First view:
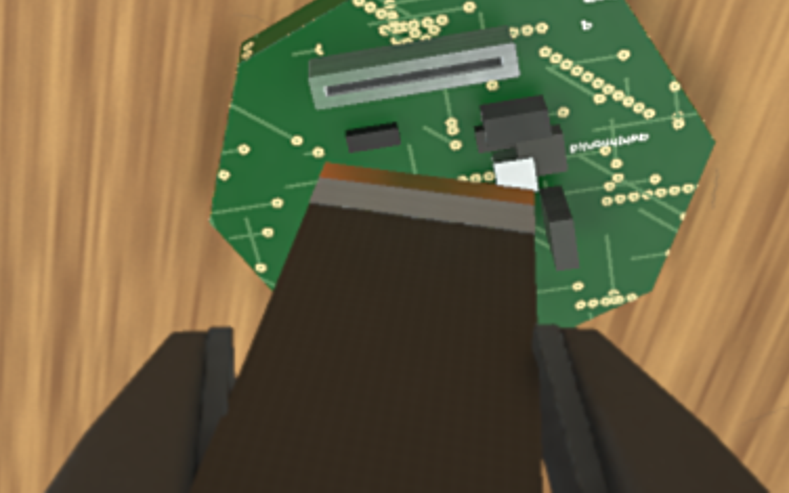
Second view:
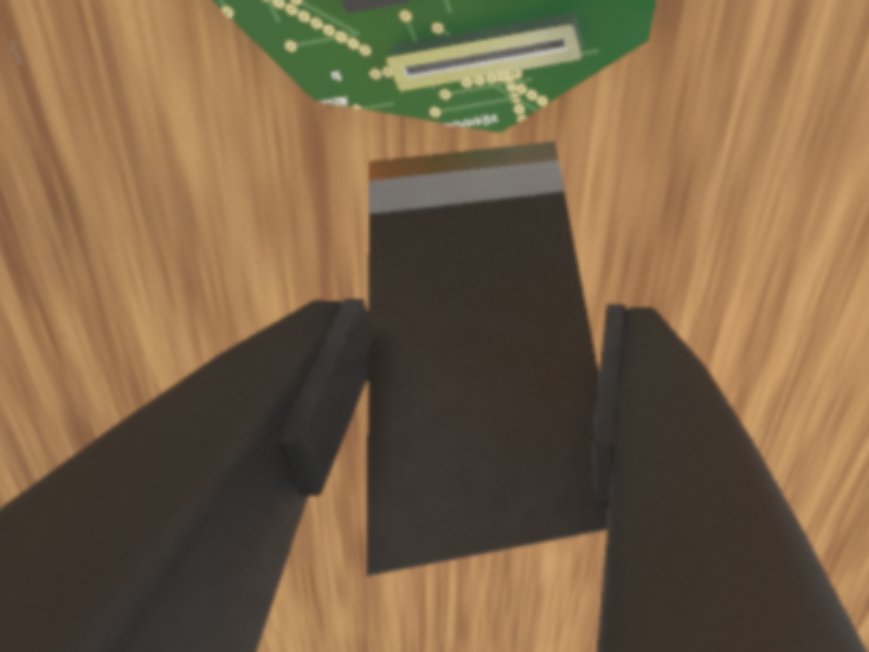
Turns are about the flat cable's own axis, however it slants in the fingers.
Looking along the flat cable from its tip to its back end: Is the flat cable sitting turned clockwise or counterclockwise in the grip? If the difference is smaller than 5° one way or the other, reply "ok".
ok

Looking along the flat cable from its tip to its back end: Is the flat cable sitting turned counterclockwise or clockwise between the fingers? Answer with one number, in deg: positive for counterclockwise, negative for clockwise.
+2
